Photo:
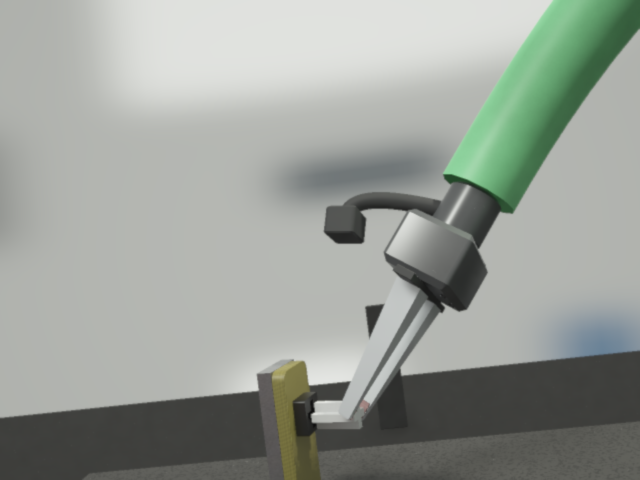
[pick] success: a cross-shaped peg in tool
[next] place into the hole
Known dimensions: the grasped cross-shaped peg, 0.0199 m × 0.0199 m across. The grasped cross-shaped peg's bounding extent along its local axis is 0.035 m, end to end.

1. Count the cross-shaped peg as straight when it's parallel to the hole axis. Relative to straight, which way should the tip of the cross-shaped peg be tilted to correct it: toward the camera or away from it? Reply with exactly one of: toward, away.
toward
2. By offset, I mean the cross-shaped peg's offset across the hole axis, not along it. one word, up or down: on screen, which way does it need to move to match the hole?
up
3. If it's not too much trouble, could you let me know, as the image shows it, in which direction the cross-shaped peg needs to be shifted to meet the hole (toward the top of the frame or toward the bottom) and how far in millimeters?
Toward the top of the frame, 1.3 mm
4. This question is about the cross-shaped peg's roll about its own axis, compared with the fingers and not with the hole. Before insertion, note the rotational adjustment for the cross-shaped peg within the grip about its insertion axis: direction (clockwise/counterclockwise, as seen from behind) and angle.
Clockwise, 17°
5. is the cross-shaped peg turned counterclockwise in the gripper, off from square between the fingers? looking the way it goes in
yes
